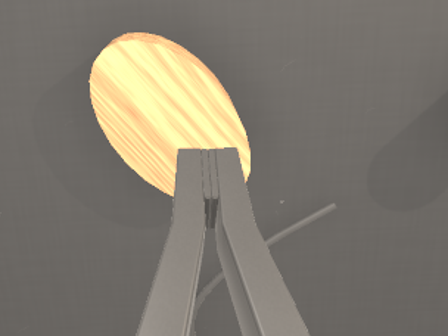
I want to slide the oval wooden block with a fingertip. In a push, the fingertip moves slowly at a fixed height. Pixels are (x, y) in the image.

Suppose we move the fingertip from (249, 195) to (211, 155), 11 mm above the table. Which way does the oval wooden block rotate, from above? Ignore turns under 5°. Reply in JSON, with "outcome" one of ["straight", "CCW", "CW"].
{"outcome": "straight"}
